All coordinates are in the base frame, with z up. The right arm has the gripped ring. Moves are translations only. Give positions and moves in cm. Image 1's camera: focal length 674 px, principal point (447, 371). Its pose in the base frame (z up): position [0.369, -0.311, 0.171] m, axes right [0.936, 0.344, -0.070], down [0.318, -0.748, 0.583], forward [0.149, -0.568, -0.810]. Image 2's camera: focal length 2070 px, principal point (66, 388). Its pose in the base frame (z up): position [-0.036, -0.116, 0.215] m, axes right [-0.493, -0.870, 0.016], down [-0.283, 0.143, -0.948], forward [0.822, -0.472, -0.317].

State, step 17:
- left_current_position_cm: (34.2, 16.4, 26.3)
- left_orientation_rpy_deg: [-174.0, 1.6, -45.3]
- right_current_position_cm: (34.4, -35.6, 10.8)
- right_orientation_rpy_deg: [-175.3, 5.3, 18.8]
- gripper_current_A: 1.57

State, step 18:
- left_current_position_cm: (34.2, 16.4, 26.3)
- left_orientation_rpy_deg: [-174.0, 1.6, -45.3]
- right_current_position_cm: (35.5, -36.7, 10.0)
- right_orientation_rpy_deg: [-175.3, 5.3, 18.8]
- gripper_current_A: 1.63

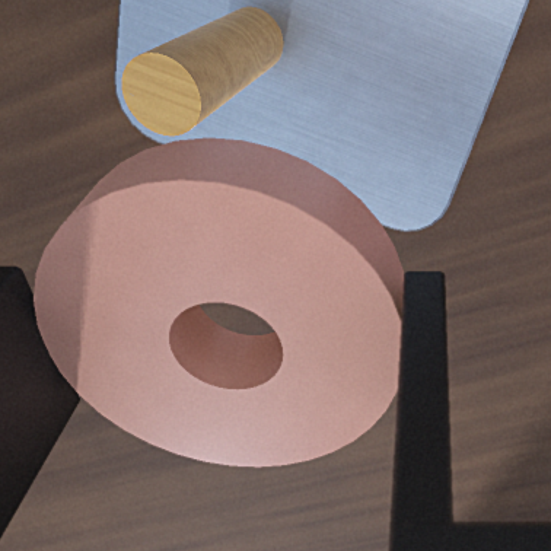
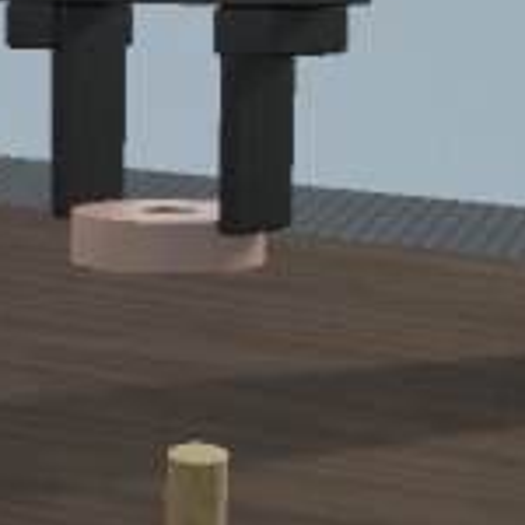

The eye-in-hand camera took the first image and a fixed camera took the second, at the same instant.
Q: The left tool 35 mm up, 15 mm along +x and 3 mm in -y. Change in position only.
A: (1.5, -0.3, 3.5)
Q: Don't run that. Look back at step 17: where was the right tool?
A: (34.4, -35.6, 10.8)
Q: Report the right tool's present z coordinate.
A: 10.0
